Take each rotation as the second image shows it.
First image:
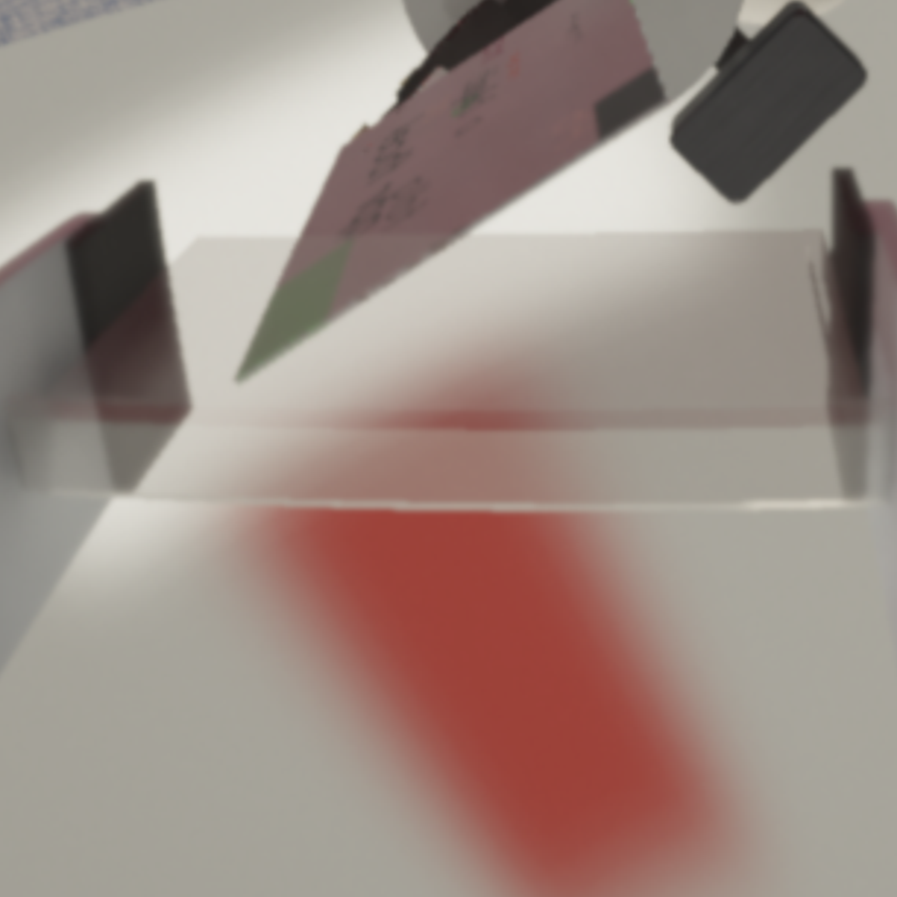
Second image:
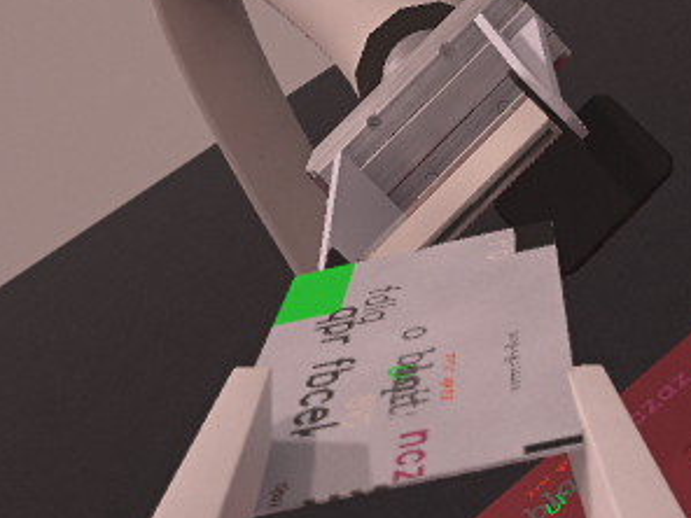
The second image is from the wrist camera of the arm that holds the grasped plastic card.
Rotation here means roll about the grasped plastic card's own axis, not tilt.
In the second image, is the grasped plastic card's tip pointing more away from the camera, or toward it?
Away
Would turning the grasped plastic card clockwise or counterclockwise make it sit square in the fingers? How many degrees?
14° clockwise
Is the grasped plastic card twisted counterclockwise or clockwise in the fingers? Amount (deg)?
14° counterclockwise
